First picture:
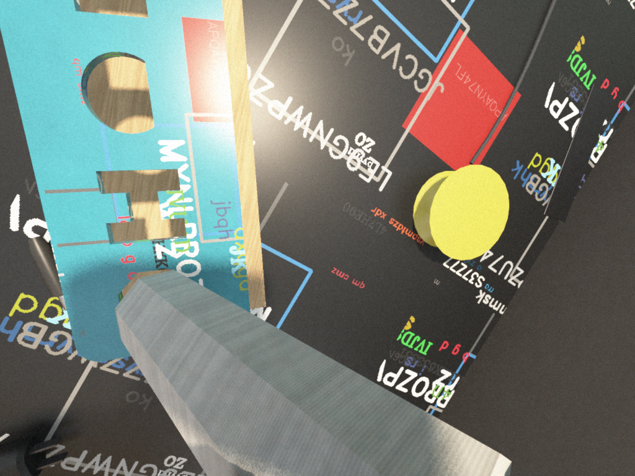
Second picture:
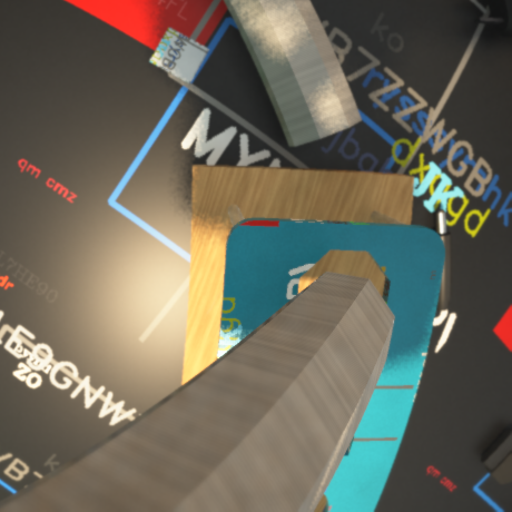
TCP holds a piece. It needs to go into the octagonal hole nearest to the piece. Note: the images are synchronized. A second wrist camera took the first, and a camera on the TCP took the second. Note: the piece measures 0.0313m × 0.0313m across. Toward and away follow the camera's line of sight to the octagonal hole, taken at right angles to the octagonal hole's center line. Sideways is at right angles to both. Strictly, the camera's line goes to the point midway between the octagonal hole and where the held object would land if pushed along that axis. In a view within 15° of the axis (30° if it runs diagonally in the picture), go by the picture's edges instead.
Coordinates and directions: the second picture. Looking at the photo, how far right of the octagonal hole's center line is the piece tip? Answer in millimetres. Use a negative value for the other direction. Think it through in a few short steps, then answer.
Tip at [340, 328], octagonal hole at [343, 299]
Gap along the axis ≈ 16.1 mm
Pushed straight in, it lands at [327, 309]
Its miss has a component of 13.9 px left
Scale that way ≈ 2.86 px/mm
Offset = 13.9 / 2.86 = 4.9 mm
Answer: -4.9

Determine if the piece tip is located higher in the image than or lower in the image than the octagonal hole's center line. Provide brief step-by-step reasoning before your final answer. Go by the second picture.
Tip at [340, 328], octagonal hole at [343, 299]
Gap along the axis ≈ 16.1 mm
Pushed straight in, it lands at [327, 309]
Its miss has a component of 10.3 px down in the image
Scale that way ≈ 3.06 px/mm
Offset = 10.3 / 3.06 = 3.4 mm
Answer: Lower
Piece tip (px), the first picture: [162, 310]
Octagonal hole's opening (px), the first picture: [159, 303]
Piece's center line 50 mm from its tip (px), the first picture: [220, 361]
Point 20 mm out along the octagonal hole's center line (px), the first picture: [148, 323]
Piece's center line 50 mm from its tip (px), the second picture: [280, 407]
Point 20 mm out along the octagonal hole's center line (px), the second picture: [361, 323]
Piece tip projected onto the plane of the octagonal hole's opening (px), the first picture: [170, 295]

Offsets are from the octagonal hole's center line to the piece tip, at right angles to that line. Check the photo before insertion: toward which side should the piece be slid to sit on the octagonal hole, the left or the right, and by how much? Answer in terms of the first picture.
The left, 2.5 mm

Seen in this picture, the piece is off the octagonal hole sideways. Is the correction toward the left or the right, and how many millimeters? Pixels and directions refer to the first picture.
Toward the left, 2.5 mm
